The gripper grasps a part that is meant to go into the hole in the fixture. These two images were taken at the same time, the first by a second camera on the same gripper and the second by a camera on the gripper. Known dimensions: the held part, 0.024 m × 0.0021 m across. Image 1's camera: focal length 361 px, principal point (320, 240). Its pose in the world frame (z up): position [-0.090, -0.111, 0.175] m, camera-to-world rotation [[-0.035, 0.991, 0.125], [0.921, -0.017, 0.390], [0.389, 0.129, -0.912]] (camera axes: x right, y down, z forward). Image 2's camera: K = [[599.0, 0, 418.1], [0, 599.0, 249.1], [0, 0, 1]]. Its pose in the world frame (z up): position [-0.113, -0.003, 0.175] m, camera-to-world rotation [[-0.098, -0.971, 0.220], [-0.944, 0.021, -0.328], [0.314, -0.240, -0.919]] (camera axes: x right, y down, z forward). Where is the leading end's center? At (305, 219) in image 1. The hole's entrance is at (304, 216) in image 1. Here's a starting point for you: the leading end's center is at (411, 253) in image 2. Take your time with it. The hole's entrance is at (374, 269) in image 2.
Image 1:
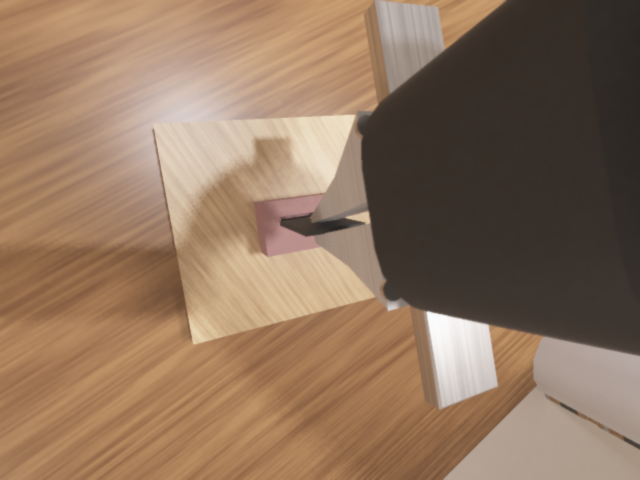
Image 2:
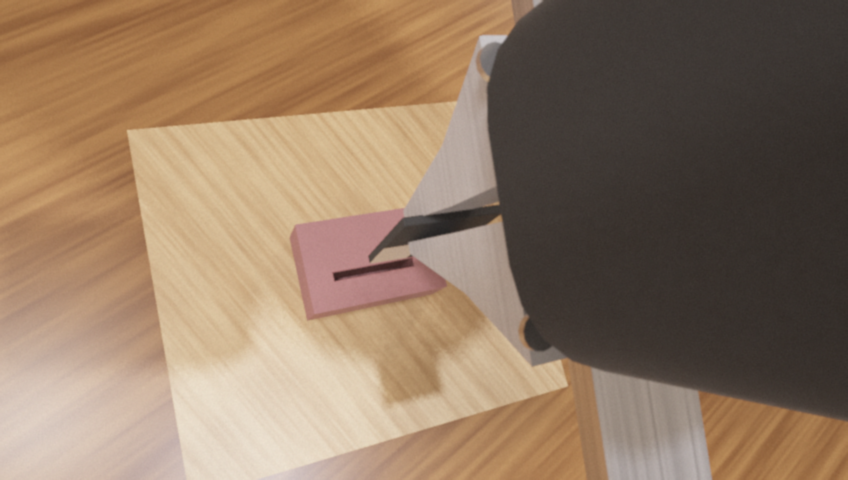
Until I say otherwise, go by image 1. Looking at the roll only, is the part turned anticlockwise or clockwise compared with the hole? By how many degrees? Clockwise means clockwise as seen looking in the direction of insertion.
1° clockwise

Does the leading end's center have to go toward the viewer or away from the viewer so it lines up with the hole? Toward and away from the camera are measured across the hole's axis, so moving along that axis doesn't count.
away

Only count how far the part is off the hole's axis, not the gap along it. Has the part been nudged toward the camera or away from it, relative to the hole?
Toward it

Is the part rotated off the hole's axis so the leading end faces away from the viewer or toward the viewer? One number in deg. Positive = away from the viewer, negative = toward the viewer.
0

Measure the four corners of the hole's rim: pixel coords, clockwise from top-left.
(280, 217), (327, 210), (327, 215), (281, 222)

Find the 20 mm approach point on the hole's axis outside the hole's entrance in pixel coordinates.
(320, 219)

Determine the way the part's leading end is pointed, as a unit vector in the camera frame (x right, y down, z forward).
[-0.39, -0.16, 0.91]

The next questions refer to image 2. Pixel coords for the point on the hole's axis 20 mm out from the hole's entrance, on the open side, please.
(393, 253)

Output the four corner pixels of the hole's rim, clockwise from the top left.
(332, 272), (412, 257), (414, 266), (334, 281)

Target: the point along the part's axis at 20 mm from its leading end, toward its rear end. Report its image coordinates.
(436, 230)

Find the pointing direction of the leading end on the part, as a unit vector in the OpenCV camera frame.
[-0.31, 0.27, 0.91]

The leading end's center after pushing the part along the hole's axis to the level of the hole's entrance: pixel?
(393, 266)

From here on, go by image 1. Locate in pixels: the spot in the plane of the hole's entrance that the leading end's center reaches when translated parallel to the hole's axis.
(293, 217)

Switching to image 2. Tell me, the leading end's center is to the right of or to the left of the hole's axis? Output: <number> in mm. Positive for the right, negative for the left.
+5.8

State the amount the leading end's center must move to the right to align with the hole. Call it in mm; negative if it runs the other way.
-5.8
